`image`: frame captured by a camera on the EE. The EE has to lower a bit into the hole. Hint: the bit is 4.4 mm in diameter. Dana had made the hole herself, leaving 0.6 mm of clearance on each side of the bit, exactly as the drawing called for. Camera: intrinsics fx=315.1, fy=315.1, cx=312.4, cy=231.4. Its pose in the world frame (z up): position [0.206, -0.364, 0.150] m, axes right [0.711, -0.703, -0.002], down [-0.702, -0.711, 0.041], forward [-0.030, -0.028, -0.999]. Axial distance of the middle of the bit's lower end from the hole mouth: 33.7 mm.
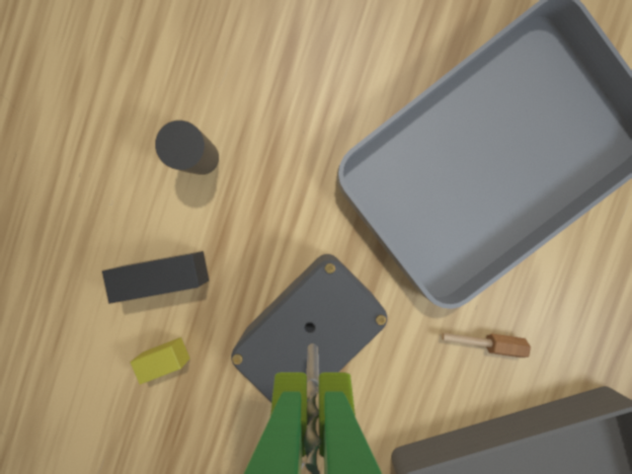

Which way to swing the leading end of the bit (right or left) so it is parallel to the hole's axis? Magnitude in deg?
0 degrees
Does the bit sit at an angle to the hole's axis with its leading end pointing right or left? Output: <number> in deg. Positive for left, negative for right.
0
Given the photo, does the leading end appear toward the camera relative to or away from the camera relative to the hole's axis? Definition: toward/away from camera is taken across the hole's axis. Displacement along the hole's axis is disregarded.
Toward
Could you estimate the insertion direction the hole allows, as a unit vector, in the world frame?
[0.00, 0.00, -1.00]
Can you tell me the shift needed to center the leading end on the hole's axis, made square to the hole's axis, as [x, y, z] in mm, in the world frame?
[-3.4, -1.0, 0.0]
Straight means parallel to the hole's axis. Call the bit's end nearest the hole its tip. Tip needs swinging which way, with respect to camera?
Away from the camera.
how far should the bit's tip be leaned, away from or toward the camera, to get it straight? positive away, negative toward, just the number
+3°
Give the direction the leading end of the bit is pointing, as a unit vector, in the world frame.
[0.03, 0.04, -1.00]
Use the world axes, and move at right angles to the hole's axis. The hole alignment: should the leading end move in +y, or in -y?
-y
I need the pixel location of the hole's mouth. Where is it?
(309, 327)
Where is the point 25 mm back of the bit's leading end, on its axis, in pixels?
(312, 381)
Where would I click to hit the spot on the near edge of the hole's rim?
(309, 322)
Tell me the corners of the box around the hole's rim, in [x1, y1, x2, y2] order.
[304, 322, 314, 333]
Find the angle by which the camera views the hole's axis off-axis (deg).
19
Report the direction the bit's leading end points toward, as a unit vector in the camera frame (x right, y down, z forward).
[0.00, -0.09, 1.00]
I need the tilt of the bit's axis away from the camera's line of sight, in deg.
26
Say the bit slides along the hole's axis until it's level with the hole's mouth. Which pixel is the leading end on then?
(312, 322)
